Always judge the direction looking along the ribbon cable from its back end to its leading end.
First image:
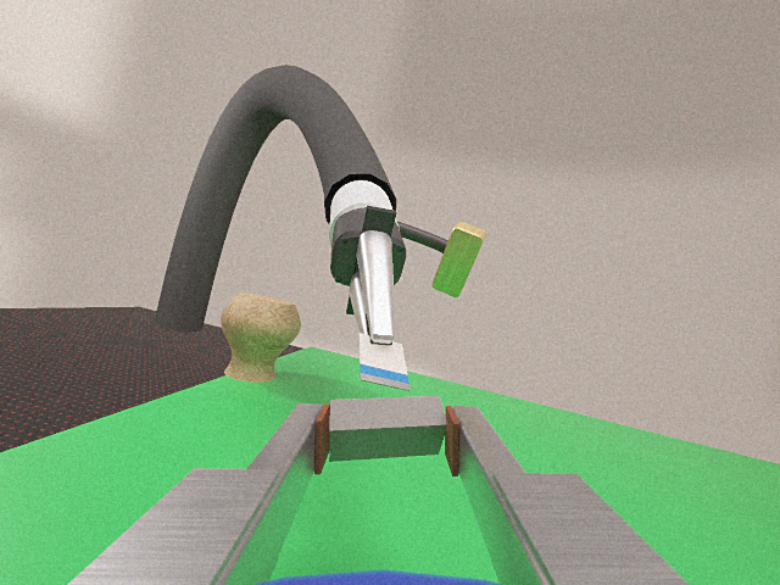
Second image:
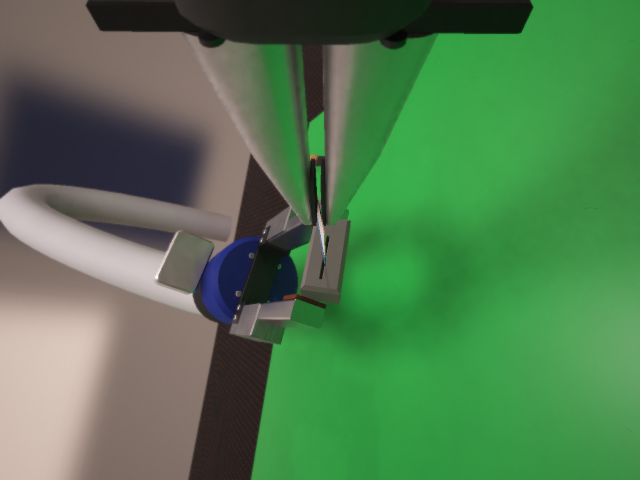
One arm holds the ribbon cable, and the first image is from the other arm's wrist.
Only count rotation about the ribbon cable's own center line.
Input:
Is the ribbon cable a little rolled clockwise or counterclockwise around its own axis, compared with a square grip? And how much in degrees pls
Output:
11° counterclockwise
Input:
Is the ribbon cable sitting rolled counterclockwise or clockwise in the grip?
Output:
counterclockwise
